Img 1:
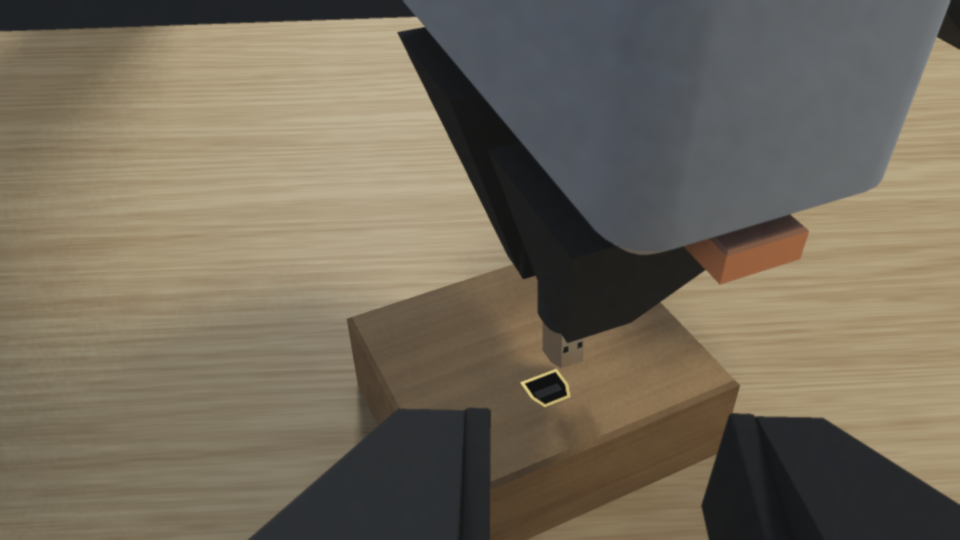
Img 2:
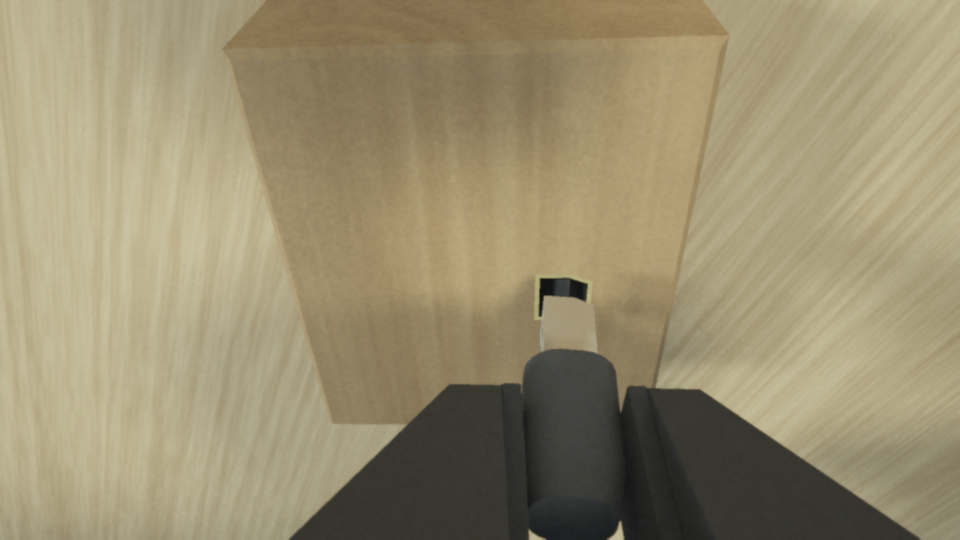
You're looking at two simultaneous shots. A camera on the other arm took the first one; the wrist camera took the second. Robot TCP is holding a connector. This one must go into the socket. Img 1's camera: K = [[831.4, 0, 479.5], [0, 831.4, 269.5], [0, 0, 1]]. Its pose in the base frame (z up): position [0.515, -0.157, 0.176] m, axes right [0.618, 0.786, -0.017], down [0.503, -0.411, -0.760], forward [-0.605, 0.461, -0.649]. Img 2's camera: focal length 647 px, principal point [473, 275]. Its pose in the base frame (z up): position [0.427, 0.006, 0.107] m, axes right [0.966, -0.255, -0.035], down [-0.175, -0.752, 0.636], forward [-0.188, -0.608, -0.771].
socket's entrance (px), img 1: [548, 388]
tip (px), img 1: [564, 355]
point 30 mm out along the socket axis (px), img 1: [553, 294]
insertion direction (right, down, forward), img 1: [0.02, 0.76, 0.65]
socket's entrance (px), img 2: [562, 297]
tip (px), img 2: [566, 316]
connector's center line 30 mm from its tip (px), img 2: [572, 496]
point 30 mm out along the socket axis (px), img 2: [579, 452]
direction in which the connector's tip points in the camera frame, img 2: [0.09, -0.63, 0.77]
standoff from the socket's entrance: 9.0 mm
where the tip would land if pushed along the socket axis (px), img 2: [562, 277]
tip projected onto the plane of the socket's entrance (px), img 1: [562, 381]

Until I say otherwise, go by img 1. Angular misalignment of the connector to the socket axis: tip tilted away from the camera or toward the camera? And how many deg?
toward, 3°

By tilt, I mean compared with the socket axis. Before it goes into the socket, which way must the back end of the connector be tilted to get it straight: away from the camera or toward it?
The back end must be tilted 3° toward the camera.

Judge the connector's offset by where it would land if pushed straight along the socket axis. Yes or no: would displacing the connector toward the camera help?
Yes

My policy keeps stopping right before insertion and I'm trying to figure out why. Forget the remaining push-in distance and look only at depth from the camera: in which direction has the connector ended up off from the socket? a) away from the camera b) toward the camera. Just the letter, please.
a

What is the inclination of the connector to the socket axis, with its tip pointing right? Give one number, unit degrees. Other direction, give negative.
2

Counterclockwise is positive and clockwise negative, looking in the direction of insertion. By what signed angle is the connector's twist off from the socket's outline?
-3°

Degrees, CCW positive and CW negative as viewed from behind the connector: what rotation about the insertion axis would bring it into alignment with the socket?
3°
